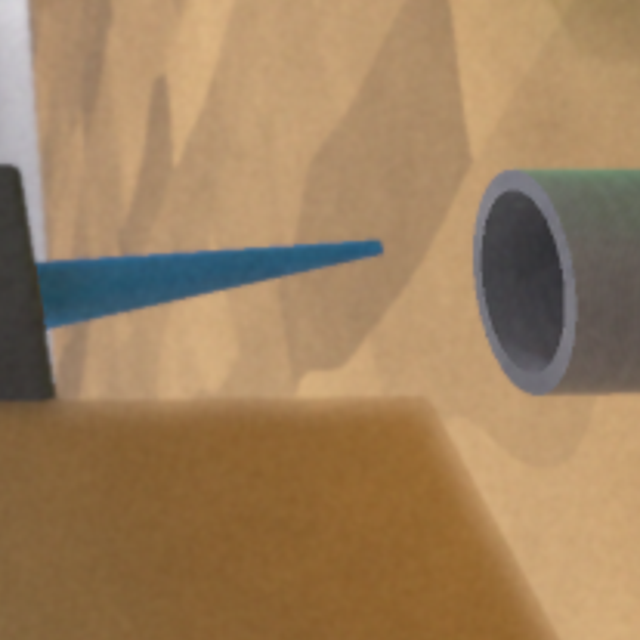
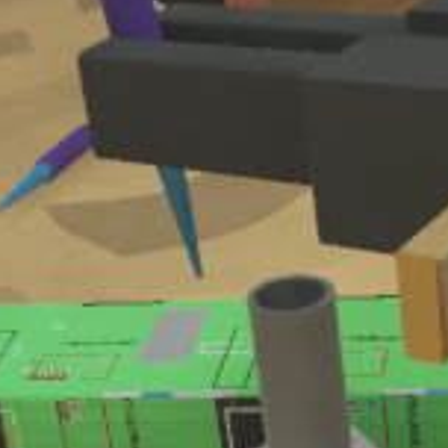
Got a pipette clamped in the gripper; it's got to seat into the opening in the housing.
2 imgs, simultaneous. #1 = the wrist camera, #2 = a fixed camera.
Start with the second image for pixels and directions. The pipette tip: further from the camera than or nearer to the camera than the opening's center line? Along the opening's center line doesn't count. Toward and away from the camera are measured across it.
Further
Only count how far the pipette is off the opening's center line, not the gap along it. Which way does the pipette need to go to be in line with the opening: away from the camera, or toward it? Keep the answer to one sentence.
It needs to go toward the camera.
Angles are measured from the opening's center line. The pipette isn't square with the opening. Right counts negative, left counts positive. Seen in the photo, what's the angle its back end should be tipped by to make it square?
-5°
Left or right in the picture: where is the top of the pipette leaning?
Left
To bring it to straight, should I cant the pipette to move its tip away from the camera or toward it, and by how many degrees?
Tip toward the camera, 7°
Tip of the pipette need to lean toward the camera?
Yes
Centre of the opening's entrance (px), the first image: [520, 280]
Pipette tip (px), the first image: [380, 247]
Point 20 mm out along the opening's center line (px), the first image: [264, 283]
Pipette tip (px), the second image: [199, 276]
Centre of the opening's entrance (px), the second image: [290, 294]
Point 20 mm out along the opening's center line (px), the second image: [278, 198]
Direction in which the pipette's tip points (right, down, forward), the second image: [0.22, 0.83, 0.52]
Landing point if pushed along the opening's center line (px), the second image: [202, 298]
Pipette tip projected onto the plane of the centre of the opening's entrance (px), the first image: [432, 246]
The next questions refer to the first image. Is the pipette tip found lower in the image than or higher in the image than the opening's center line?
Higher
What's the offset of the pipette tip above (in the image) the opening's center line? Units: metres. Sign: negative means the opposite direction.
0.0028
